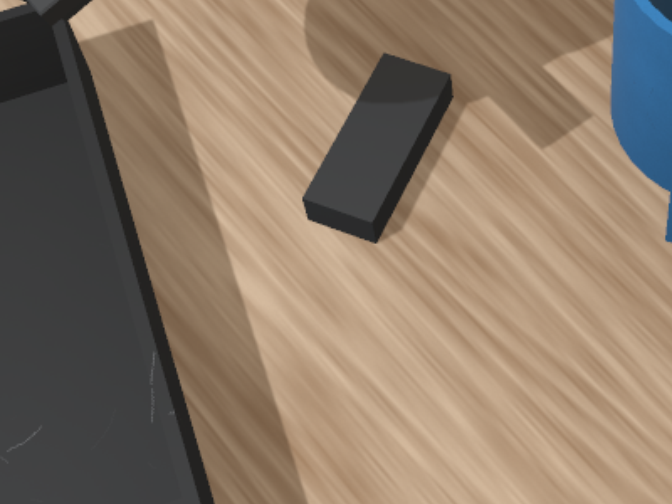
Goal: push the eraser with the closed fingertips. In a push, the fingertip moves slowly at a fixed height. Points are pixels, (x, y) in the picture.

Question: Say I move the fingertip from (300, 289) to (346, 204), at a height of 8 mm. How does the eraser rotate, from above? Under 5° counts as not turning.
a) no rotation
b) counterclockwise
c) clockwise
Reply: a
